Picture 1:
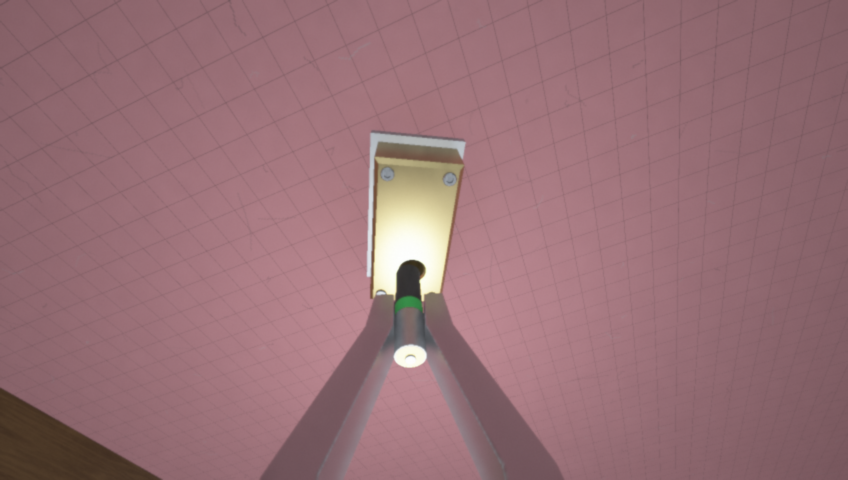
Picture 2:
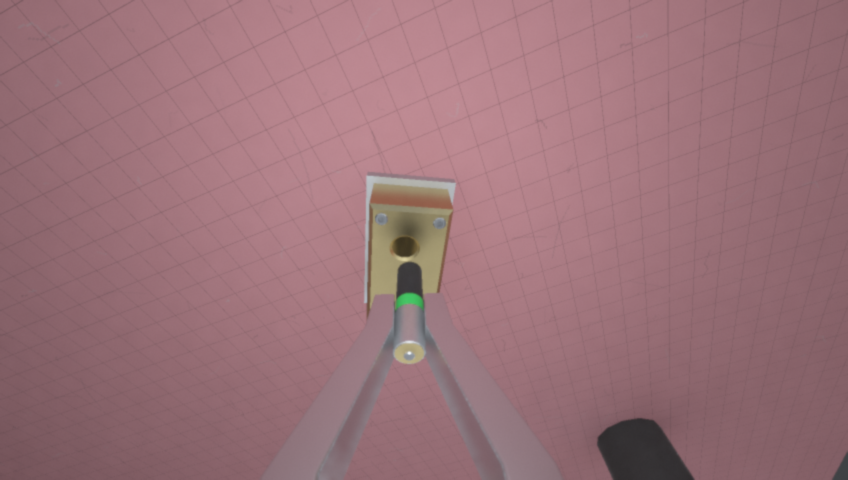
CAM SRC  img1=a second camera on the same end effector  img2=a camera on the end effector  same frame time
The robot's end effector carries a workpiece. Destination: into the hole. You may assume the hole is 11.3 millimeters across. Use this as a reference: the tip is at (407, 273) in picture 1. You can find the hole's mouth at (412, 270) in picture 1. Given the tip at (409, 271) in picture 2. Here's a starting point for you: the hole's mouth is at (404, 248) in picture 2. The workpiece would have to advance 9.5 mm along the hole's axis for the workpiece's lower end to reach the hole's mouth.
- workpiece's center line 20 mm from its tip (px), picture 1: (408, 305)
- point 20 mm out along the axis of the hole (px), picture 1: (413, 299)
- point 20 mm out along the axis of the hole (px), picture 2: (404, 275)
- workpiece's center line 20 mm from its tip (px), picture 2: (409, 302)
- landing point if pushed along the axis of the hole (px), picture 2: (409, 258)
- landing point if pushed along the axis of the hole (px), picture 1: (407, 261)
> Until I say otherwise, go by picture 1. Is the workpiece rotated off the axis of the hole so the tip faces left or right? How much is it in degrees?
1° left
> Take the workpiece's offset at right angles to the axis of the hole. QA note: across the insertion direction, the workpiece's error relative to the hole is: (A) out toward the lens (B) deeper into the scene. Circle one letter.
A
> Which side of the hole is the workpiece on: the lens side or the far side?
the lens side
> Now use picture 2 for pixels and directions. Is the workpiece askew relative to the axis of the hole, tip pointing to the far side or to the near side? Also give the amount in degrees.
0°
